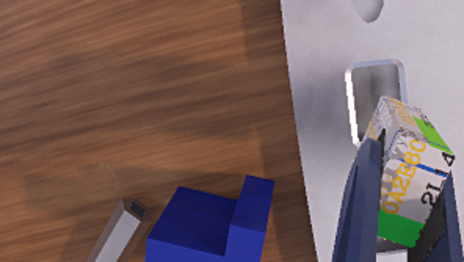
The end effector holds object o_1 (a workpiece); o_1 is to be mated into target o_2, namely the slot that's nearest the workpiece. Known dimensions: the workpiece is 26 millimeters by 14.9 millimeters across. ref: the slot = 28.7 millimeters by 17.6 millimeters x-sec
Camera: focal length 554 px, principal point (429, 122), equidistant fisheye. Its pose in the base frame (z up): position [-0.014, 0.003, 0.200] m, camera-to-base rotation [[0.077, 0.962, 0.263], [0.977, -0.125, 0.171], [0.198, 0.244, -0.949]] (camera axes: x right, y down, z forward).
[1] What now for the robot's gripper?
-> Roll the workpiece 29° counterclockwise, as seen from its rear end. Shift the workpiece 6.1 mm up in the image. Then push it straight in.
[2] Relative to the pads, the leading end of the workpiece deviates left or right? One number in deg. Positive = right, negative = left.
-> 1
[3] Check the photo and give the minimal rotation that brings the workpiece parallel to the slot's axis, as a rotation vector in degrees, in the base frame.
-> [-2, 1, 0]
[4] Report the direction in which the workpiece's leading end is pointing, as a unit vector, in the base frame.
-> [0.02, 0.03, -1.00]
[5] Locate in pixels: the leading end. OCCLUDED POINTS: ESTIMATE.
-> (387, 138)
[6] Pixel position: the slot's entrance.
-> (378, 104)
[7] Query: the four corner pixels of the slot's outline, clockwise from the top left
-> (350, 68), (398, 63), (405, 138), (358, 145)
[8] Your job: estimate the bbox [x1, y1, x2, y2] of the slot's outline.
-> [350, 63, 405, 145]
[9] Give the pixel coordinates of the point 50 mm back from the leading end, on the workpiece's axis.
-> (406, 192)
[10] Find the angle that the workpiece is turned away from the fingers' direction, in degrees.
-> 22°
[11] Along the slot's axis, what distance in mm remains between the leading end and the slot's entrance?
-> Can't tell exactly when looking along the axis: about 17 to 38 mm. A look from the side would help.
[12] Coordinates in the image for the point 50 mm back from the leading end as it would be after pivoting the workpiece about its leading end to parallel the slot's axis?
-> (413, 194)
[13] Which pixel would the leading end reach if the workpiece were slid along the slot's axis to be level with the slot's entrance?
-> (379, 120)
